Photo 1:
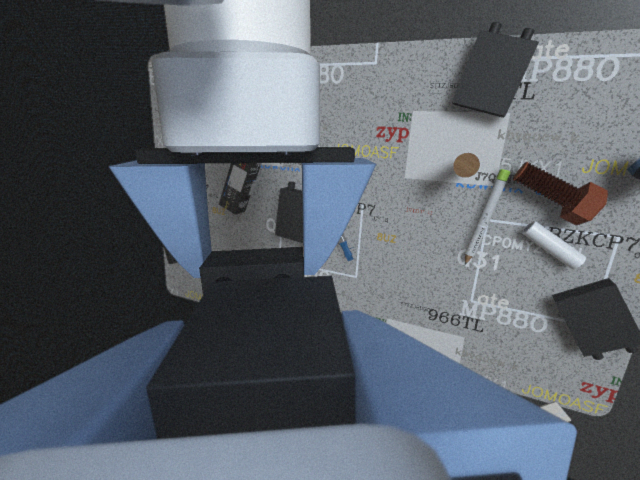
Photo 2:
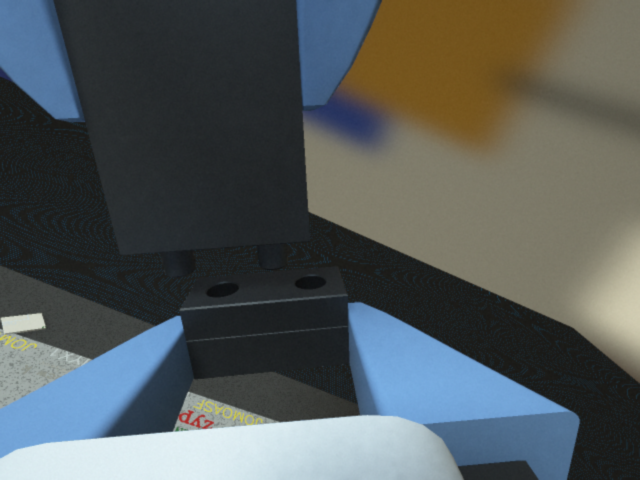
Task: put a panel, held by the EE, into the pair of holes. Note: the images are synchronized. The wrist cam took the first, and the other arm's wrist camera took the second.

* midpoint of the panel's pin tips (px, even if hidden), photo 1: [275, 288]
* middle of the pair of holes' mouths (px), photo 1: [253, 285]
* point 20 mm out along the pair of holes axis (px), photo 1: [247, 306]
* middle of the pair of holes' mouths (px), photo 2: [266, 285]
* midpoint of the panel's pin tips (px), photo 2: [227, 268]
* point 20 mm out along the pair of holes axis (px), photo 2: [259, 221]
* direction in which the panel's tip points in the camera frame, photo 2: [0.05, 0.94, 0.34]
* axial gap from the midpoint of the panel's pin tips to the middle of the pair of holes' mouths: 7.3 mm
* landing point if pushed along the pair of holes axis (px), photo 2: [231, 290]
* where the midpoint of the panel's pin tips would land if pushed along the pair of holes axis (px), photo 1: [276, 281]
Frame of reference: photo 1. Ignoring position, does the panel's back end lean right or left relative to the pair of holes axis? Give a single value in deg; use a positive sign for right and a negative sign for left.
0
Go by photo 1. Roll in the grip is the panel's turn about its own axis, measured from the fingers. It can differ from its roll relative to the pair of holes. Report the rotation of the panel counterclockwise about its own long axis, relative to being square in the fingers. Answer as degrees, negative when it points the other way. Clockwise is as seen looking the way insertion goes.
0
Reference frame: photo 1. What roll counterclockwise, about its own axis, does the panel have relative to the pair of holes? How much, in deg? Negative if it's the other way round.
0
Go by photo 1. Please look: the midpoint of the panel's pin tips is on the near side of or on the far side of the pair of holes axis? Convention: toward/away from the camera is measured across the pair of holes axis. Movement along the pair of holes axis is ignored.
near side
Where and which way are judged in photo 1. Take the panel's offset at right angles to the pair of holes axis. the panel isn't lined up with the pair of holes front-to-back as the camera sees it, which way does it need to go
back, away from the camera
